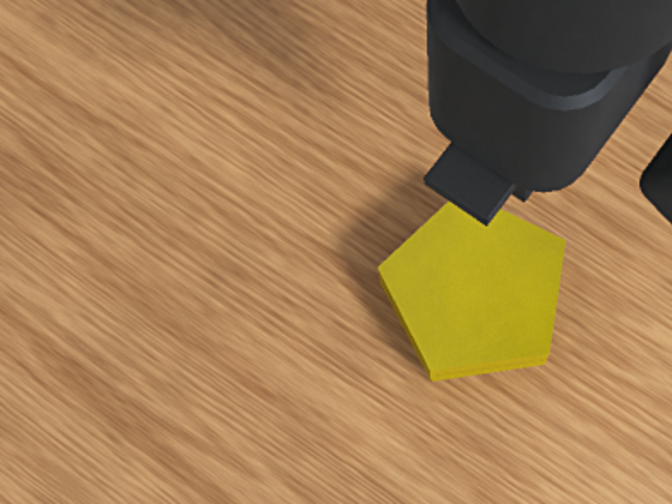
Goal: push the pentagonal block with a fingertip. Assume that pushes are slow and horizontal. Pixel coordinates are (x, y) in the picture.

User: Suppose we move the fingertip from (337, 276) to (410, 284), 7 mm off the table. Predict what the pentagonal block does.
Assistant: It slides along with almost no turn.
